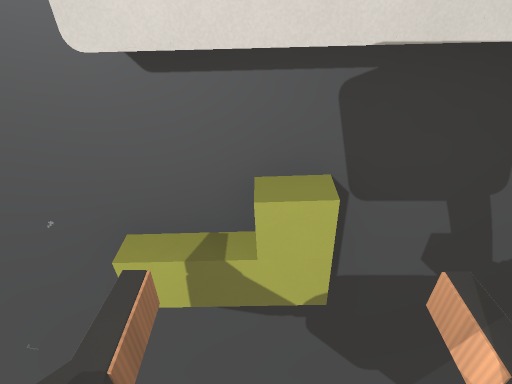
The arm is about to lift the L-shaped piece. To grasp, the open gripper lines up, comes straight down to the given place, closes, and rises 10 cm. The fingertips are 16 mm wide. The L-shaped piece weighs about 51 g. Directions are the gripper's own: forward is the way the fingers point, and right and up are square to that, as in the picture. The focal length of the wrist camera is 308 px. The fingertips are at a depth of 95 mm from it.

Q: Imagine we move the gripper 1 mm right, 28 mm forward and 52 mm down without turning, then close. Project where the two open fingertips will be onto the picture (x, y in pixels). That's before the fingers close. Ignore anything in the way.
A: (195, 310) and (374, 311)

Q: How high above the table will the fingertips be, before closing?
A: 12 mm

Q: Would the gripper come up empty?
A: Yes

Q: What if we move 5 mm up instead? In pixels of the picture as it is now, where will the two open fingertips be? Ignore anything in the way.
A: (152, 276) and (438, 277)

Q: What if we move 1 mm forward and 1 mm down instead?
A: (158, 286) and (432, 288)

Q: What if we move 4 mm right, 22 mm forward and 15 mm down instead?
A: (187, 267) and (404, 268)

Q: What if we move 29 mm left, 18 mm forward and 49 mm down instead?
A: (124, 325) and (314, 326)

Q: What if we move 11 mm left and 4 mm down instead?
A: (123, 295) and (394, 297)
